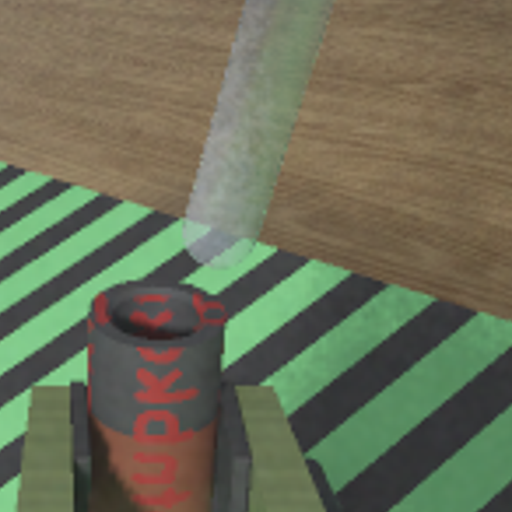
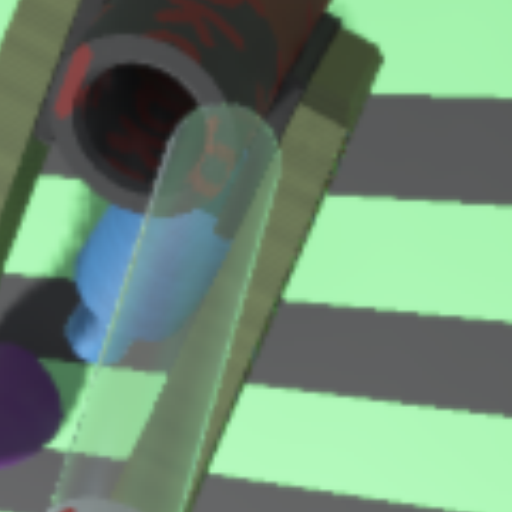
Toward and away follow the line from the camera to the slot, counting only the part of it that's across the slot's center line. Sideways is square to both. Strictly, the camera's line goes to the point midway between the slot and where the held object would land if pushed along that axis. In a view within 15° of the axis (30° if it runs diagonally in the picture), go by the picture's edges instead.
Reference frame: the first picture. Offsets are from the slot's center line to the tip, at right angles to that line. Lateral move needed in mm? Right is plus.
-6 mm

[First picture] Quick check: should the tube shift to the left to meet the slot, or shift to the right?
It should shift to the left.

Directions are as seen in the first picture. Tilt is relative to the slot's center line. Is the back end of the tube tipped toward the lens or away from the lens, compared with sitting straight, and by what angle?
Toward the lens, 9.2°

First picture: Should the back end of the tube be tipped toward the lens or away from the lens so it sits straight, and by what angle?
Away from the lens, 9.2°

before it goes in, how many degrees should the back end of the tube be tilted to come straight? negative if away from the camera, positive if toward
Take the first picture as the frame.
-9.2°

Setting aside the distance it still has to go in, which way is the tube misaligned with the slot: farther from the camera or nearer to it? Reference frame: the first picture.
Farther

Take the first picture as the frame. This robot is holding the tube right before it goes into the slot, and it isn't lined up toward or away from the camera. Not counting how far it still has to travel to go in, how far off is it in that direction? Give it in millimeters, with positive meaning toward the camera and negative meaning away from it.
-7 mm

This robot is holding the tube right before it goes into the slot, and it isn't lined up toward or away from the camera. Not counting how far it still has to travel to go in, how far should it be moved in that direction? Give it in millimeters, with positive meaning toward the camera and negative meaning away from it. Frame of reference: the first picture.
+7 mm

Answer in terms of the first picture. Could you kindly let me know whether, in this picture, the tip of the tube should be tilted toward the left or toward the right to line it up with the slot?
The tip should be tilted toward the right.
